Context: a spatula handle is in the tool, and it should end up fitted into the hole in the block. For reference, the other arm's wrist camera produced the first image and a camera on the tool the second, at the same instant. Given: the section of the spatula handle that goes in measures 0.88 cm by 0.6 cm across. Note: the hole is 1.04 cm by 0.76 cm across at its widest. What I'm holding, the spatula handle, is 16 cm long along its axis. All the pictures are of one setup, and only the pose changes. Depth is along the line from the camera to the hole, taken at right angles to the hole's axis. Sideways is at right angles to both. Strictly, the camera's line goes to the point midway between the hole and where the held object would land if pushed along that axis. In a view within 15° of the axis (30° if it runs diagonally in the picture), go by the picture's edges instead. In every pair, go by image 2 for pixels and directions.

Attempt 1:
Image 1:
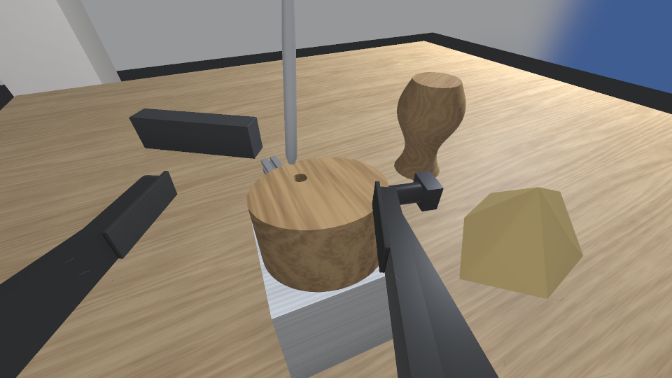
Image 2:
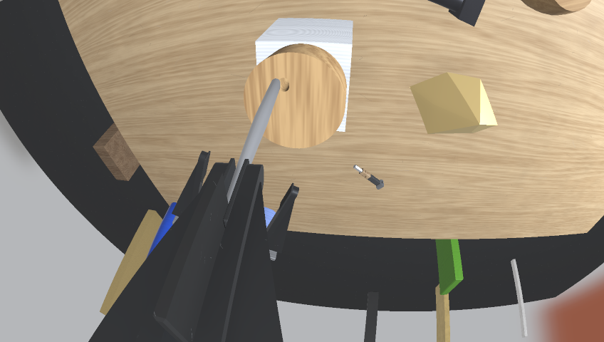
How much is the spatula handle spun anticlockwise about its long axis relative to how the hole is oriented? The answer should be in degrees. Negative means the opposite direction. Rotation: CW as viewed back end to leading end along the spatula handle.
-1.6
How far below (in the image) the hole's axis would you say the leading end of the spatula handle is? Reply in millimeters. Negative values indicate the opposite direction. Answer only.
-3.9
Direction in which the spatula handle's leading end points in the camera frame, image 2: [0.04, -0.59, 0.81]

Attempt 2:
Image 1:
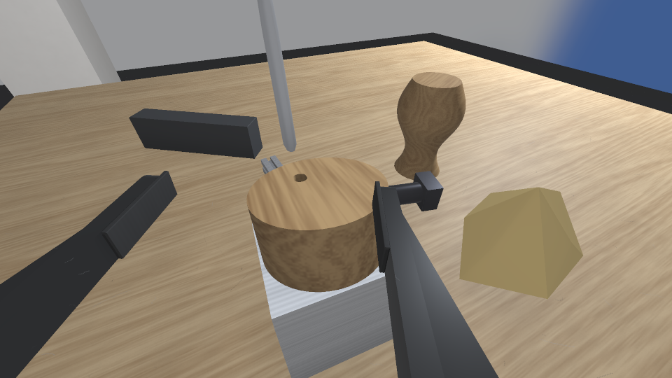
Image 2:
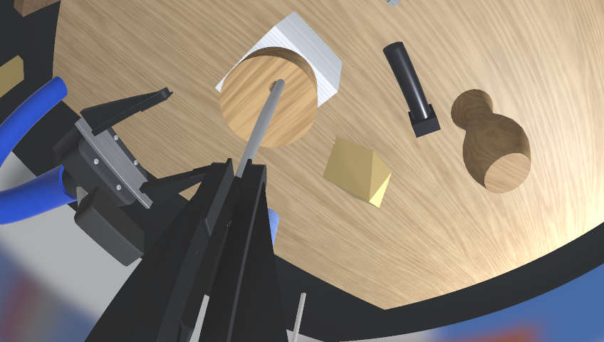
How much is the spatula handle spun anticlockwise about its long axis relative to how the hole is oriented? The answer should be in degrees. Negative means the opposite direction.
+22.3
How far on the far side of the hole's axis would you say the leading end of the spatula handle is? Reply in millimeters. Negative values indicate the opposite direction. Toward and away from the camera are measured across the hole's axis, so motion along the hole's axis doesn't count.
-9.0
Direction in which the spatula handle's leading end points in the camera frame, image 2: [0.06, -0.59, 0.81]

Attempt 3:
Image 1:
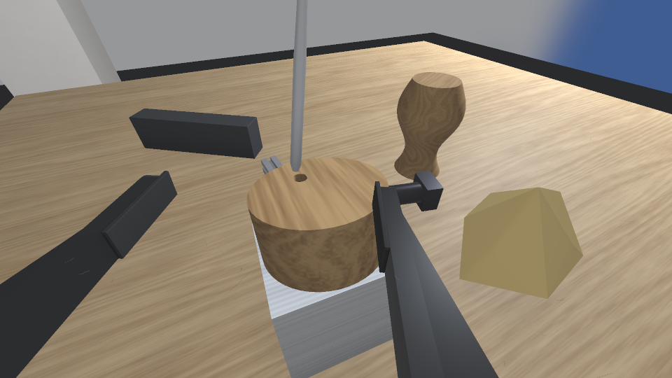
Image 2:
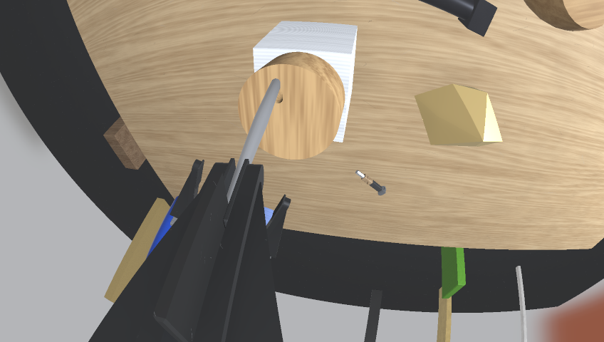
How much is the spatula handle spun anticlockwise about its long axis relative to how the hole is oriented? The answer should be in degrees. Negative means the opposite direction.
-0.8
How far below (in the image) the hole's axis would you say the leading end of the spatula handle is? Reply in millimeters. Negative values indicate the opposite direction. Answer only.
-10.2
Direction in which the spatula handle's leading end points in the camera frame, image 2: [0.04, -0.59, 0.81]
